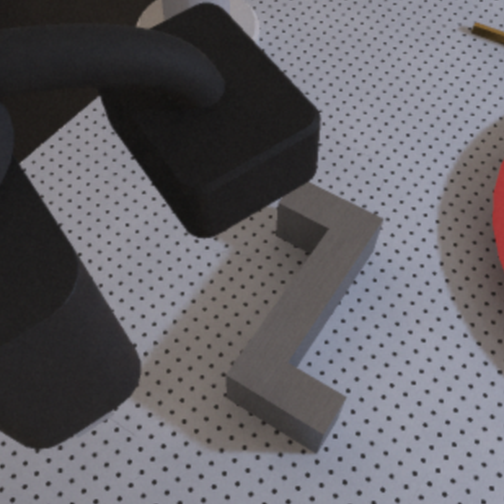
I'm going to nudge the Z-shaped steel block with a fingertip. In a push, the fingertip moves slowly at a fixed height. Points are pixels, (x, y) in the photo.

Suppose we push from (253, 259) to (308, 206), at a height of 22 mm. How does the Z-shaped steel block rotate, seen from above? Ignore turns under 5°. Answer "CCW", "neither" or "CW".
CW
